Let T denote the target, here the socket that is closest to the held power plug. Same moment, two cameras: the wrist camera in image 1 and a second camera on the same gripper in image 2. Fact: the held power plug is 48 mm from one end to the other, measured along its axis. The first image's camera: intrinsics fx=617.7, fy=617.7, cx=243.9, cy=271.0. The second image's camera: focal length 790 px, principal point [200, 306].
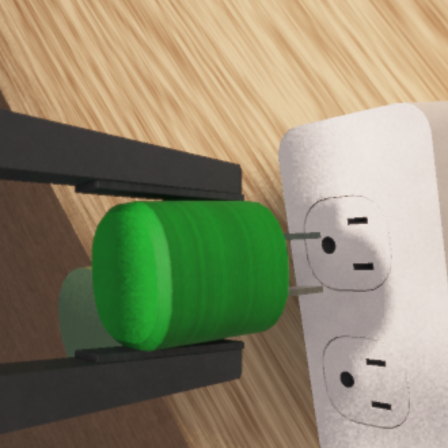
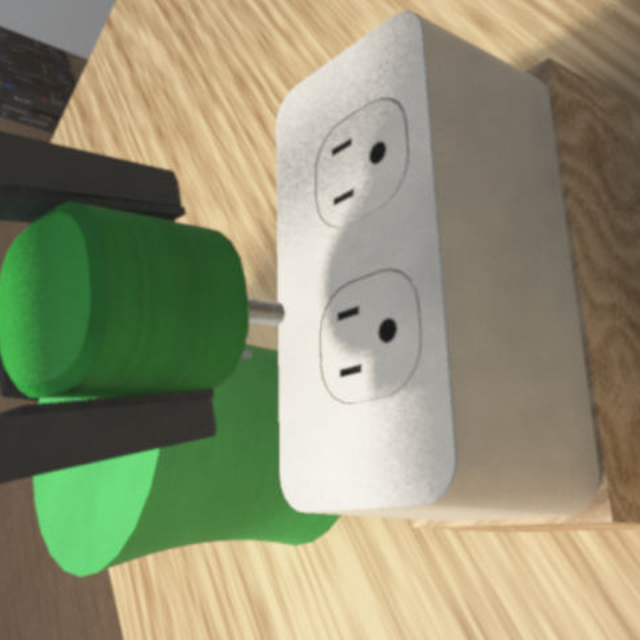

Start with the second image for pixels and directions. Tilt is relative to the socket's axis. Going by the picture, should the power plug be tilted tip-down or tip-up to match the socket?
tip-down
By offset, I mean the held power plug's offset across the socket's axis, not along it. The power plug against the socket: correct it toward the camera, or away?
toward the camera
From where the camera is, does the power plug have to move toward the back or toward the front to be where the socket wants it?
front
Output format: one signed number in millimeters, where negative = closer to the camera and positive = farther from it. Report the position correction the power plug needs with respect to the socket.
-4
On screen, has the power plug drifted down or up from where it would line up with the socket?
Down
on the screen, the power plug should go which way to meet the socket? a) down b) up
b
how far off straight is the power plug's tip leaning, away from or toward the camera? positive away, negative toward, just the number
+9°
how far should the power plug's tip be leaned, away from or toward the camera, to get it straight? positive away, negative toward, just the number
-9°
